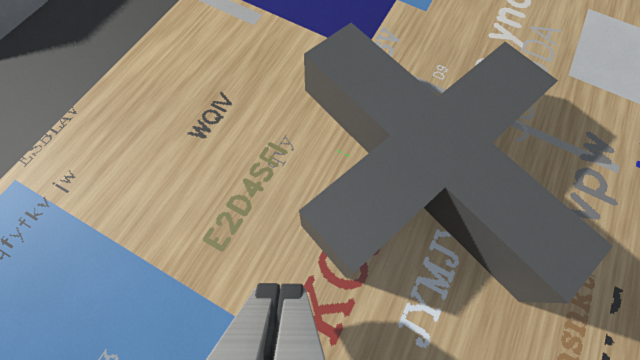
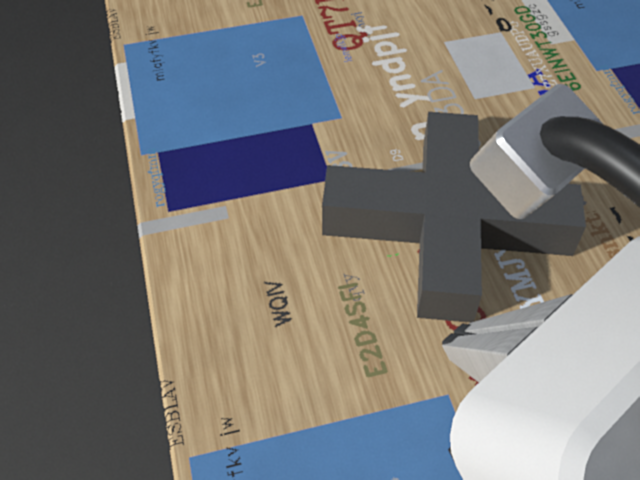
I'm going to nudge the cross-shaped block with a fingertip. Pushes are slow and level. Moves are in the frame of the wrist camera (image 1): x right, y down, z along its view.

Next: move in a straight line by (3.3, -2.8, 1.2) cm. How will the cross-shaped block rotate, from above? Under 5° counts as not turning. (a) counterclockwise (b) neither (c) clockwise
b

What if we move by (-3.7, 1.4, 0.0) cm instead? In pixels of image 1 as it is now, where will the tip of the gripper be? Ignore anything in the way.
(168, 336)

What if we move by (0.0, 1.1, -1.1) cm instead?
(276, 345)
